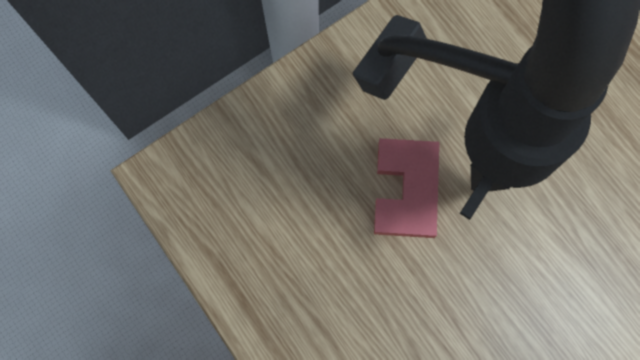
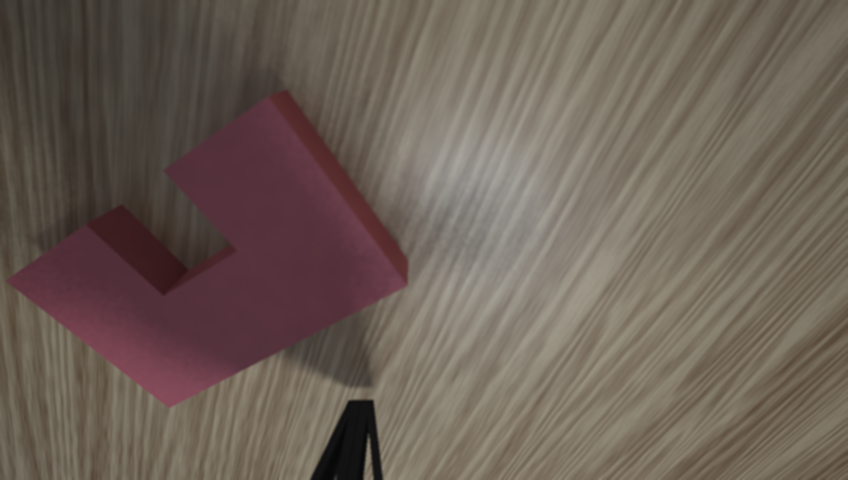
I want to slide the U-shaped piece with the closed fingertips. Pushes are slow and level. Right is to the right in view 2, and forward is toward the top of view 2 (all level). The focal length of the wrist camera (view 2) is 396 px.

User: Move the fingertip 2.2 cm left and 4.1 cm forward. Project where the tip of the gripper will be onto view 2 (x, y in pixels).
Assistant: (267, 296)

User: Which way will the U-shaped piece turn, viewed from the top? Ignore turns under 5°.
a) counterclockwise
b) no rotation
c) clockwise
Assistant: a

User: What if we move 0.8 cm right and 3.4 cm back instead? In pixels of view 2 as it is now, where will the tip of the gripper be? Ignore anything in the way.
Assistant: (392, 474)

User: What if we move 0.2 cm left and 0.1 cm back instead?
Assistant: (355, 409)

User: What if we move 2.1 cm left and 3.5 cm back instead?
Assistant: (309, 479)

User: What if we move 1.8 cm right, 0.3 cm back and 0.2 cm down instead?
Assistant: (419, 407)
